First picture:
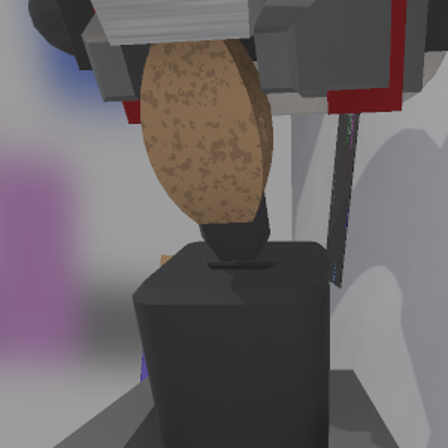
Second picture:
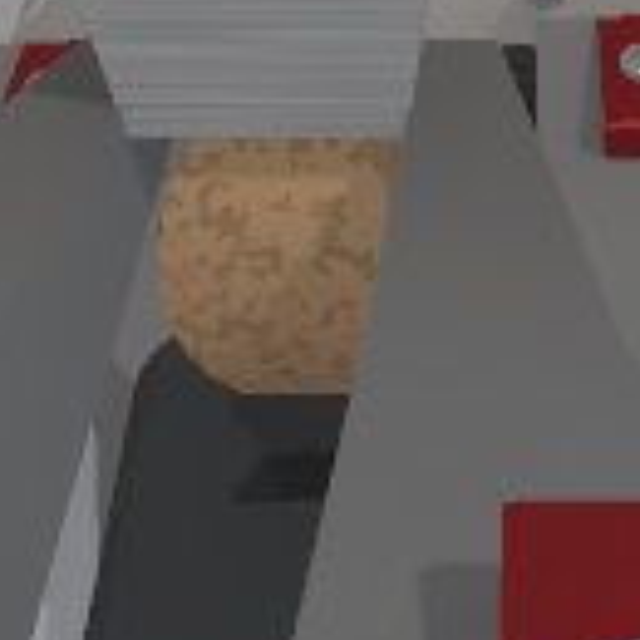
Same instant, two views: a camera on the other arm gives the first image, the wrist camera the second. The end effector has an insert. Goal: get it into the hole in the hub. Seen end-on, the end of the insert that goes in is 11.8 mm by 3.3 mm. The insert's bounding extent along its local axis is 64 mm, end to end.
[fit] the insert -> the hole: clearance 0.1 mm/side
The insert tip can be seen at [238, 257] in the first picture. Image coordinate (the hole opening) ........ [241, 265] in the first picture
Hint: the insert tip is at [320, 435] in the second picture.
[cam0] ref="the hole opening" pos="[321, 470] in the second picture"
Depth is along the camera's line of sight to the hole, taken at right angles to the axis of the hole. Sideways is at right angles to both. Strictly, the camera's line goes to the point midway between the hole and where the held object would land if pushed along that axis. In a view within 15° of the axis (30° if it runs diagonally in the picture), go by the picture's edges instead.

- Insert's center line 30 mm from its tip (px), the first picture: [197, 51]
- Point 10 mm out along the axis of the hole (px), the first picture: [235, 207]
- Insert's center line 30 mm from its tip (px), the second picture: [288, 97]
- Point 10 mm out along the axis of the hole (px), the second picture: [301, 396]
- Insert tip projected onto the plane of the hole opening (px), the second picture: [323, 449]
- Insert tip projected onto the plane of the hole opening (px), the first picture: [239, 268]

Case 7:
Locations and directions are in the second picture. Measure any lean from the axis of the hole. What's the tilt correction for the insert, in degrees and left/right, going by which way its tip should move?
7° right

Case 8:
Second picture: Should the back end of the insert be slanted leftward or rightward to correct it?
It should be slanted leftward.

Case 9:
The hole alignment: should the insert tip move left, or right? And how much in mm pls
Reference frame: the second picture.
Left, 0.5 mm

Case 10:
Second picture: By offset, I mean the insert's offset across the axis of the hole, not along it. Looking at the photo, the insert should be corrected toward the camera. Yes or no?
Yes

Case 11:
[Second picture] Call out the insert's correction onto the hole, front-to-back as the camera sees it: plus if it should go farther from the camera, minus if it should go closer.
-1.5 mm

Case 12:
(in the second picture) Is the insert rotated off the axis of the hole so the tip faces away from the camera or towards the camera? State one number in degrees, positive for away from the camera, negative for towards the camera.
-12
